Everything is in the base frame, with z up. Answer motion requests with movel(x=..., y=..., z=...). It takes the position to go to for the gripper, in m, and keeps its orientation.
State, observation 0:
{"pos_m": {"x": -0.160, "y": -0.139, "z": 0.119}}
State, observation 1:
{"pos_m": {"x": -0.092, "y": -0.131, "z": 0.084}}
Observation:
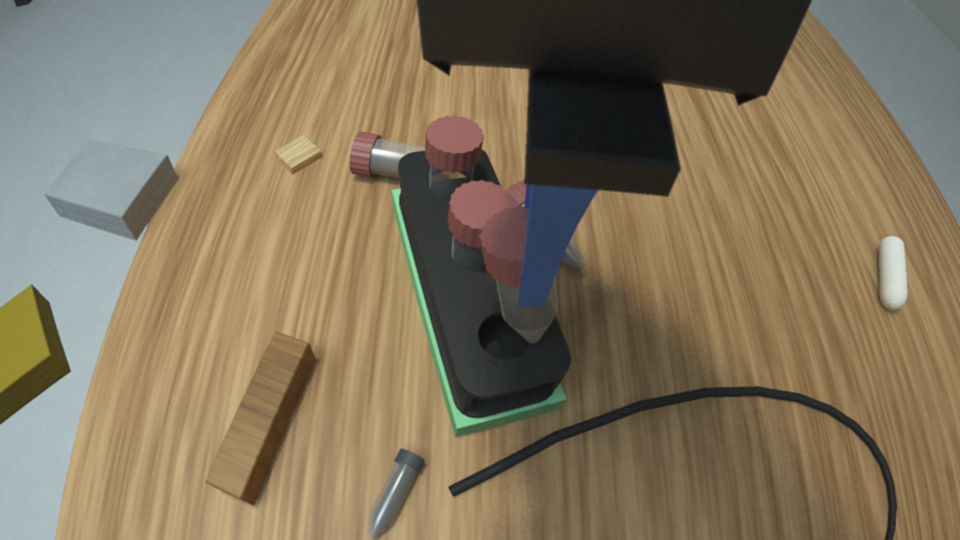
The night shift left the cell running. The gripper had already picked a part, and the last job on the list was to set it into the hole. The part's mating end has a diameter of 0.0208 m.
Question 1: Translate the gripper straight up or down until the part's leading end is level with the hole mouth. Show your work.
Now at {"x": -0.092, "y": -0.131, "z": 0.084}
Move by {"x": 0.000, "y": 0.000, "z": -0.004}
x: -0.092 + 0.000 = -0.092
y: -0.131 + 0.000 = -0.131
z: 0.084 - 0.004 = 0.080
So: movel(x=-0.092, y=-0.131, z=0.080)
